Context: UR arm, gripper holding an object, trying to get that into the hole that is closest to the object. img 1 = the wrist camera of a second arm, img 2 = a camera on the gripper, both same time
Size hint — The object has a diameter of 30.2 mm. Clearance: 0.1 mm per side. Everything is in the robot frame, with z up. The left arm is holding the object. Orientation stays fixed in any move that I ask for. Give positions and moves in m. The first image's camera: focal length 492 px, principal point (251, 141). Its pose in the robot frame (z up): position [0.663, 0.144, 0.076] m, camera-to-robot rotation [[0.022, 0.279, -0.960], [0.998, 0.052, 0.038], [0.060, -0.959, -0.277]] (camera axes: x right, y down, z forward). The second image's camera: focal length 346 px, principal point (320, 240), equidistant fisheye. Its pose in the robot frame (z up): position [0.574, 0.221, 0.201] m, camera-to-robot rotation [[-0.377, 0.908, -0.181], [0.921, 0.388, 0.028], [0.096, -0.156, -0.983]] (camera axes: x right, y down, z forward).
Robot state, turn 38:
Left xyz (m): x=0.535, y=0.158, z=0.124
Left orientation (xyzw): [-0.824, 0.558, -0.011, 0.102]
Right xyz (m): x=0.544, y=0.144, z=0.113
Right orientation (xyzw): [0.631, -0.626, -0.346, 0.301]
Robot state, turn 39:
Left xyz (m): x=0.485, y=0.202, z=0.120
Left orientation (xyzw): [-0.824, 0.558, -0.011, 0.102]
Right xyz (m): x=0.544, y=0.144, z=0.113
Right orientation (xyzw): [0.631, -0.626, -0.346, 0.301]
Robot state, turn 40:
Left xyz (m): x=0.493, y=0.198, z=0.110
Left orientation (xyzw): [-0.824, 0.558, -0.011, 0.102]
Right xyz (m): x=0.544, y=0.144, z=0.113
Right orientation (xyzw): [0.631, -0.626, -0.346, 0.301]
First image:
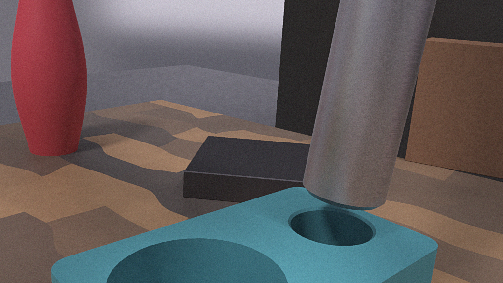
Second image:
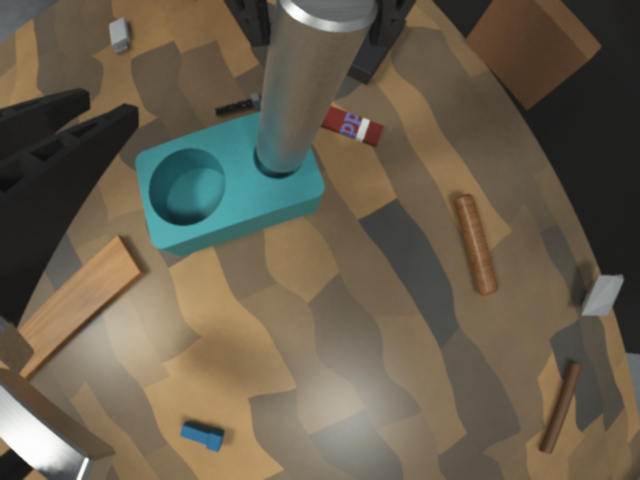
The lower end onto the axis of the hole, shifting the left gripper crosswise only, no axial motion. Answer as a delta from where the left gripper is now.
x=-0.001, y=-0.003, z=0.000

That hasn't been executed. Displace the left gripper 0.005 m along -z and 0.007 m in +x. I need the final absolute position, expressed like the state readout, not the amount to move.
x=0.500, y=0.198, z=0.105
